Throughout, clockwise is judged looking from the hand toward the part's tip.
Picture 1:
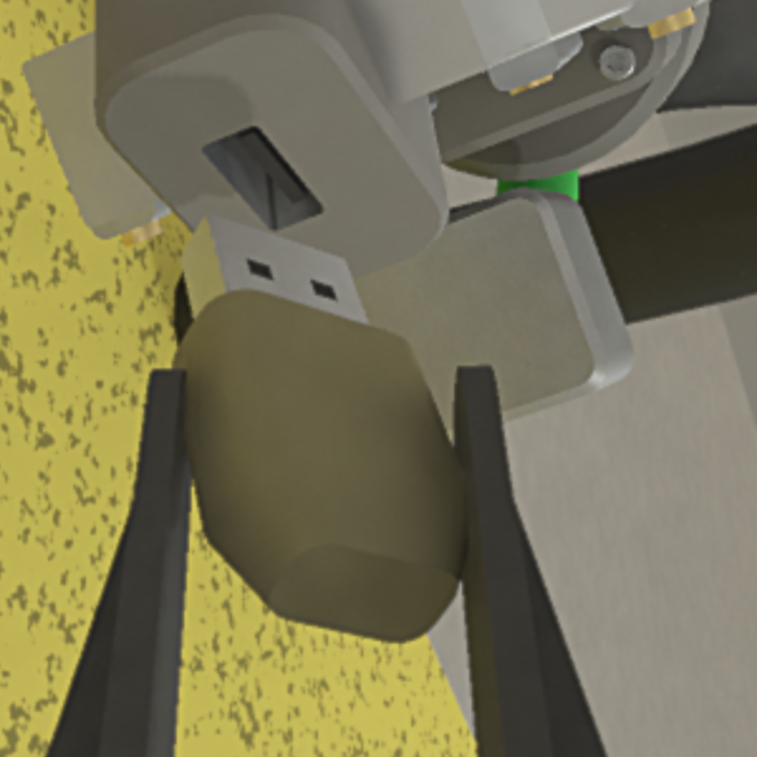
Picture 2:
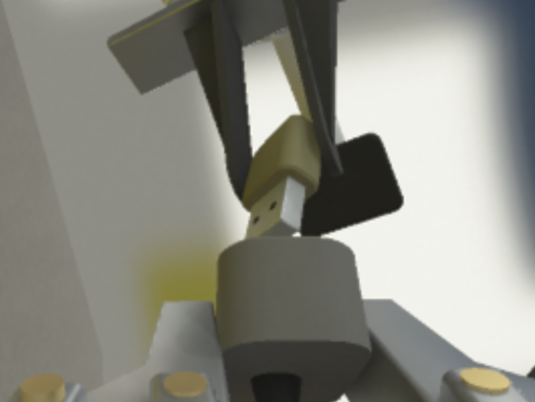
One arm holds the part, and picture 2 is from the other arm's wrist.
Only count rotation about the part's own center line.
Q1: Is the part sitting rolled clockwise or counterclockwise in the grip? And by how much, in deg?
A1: 30 degrees clockwise
